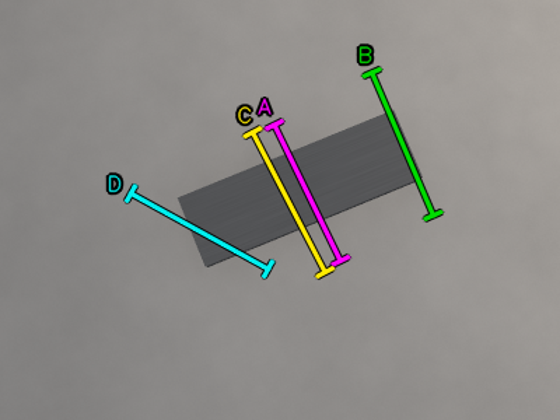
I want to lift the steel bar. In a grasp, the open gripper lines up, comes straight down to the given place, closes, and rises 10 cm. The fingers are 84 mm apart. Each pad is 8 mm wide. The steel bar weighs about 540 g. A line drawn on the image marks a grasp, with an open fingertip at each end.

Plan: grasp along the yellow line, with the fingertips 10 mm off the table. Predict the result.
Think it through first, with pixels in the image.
Open fingertips: [252, 132] and [325, 272]
Way in: clear.
The fingers overlap it by 5 mm from their tips.
Width at the pads: 38 mm
Once gripped, the pads press on it head-on.
Weight: about 540 g
Center of mass: [300, 189], 9 mm horizontally from the middle of where it's gripped
The pads can hold that.
Answer: It's held firmly, and lifts cleanly.
